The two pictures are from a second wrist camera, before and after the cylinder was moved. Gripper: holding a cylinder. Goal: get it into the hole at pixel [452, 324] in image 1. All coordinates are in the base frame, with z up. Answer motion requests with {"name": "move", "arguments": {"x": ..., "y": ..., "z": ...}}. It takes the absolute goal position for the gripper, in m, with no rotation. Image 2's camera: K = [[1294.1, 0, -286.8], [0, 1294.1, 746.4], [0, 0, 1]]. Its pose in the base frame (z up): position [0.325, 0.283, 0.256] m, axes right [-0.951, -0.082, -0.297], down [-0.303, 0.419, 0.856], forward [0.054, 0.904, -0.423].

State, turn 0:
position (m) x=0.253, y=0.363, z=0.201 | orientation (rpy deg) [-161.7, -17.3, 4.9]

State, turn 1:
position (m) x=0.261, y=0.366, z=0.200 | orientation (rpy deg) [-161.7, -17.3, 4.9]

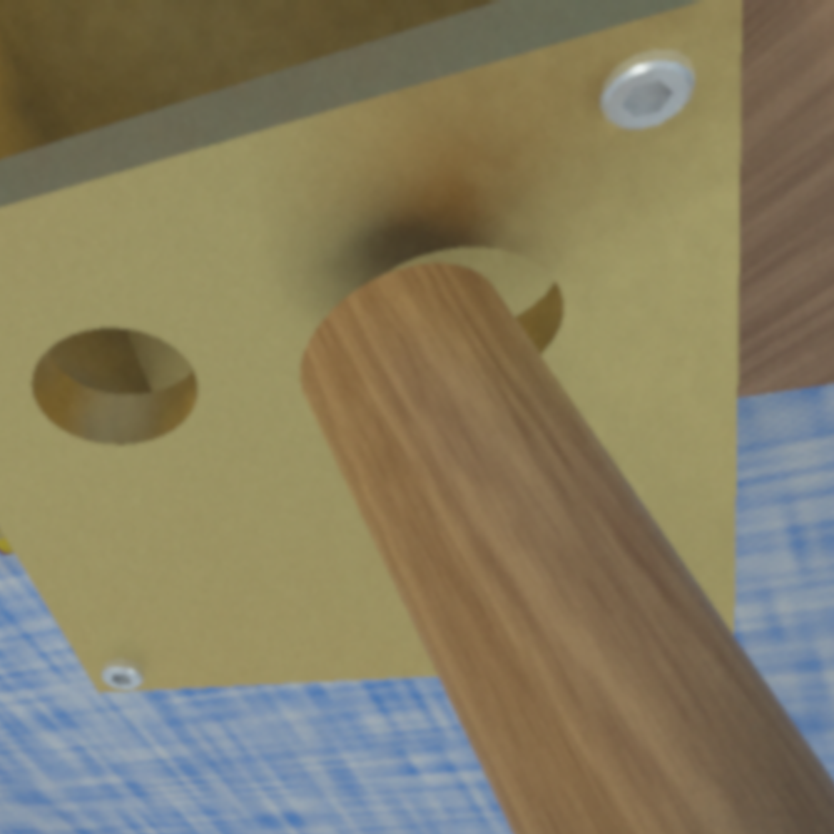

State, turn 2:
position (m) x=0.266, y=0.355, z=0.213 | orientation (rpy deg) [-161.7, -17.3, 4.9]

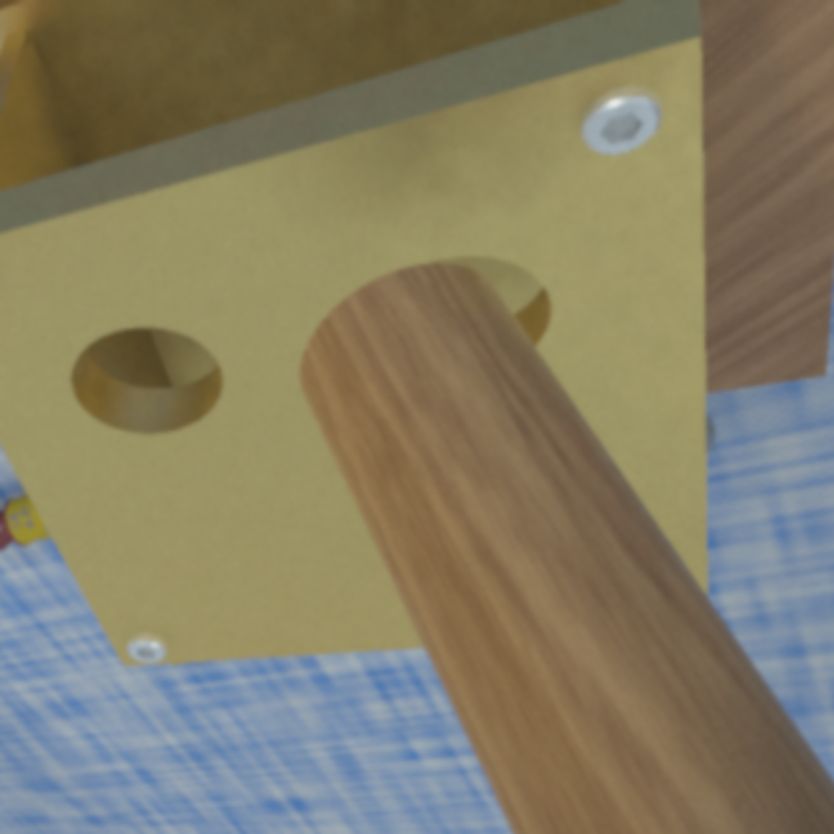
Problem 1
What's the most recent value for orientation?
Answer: [-161.7, -17.3, 4.9]
